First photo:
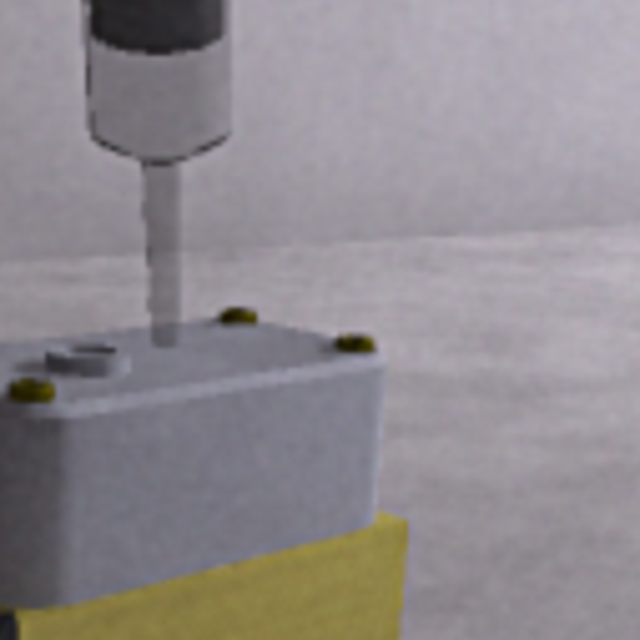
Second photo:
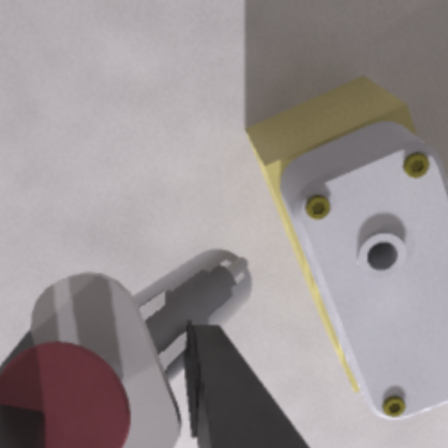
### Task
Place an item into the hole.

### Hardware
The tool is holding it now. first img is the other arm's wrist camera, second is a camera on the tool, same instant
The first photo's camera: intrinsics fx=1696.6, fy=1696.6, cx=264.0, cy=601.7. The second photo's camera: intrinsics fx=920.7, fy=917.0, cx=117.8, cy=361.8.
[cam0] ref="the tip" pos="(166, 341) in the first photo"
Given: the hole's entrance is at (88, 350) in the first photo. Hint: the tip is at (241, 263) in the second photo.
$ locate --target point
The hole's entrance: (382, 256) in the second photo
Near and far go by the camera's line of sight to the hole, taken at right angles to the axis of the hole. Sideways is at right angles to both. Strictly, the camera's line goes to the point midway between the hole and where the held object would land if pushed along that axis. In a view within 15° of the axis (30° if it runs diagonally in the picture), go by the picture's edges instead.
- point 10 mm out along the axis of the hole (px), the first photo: (90, 265)
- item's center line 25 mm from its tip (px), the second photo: (214, 285)
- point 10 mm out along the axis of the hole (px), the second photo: (393, 271)
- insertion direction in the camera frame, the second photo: [0.02, -0.43, 0.90]
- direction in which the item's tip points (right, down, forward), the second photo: [0.32, -0.26, 0.91]
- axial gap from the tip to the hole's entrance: 7.2 mm
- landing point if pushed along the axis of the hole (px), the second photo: (238, 253)
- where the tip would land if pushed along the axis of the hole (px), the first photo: (163, 410)

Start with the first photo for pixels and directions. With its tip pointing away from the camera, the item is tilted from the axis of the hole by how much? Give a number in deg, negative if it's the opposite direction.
20

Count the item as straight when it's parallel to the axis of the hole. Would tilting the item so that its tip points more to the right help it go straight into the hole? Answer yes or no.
no

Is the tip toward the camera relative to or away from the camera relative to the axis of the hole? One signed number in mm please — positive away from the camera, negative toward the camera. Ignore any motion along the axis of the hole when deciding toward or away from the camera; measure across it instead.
-30.4
